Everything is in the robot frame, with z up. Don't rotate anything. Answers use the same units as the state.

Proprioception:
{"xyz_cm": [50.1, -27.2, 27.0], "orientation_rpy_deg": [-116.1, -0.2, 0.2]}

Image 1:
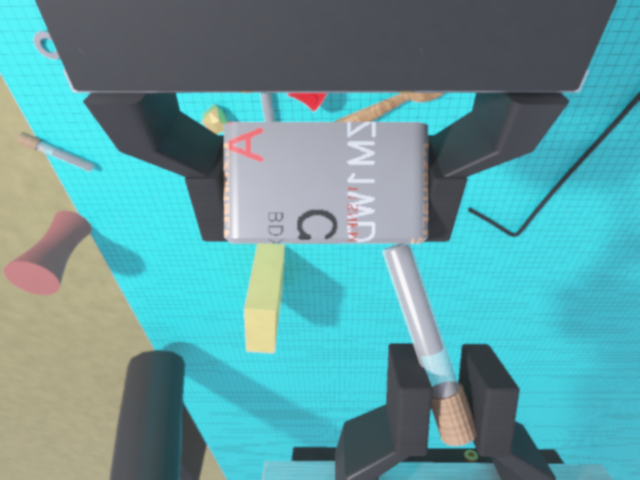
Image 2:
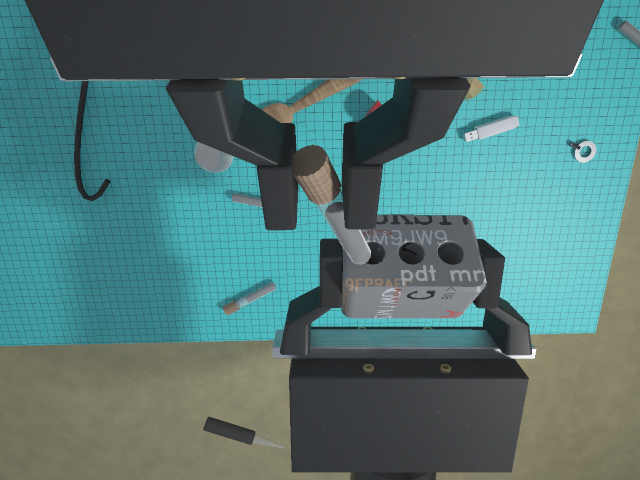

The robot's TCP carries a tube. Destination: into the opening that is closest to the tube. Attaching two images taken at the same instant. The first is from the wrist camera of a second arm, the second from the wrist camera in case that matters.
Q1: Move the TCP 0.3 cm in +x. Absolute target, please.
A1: [50.4, -27.2, 27.0]
